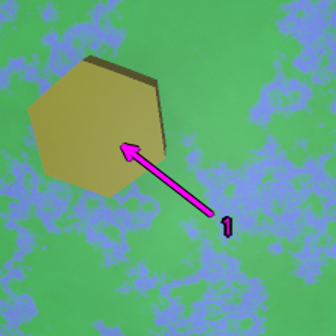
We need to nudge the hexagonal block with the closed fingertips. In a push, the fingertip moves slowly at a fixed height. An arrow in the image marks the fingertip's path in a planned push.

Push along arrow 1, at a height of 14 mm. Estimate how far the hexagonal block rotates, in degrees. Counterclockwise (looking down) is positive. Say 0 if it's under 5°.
0
